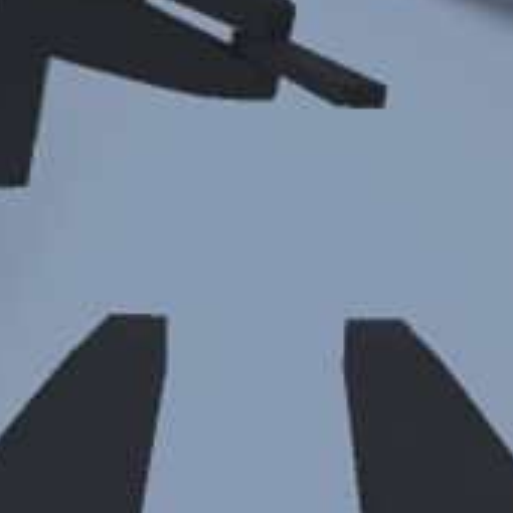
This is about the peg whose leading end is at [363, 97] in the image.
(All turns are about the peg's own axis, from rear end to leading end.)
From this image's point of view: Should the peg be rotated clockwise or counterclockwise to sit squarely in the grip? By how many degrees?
clockwise, 7°

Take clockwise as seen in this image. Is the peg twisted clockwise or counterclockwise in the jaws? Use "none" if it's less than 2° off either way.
counterclockwise

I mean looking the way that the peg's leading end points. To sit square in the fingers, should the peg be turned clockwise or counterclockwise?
counterclockwise

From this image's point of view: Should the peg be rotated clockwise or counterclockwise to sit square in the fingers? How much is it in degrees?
clockwise, 7°
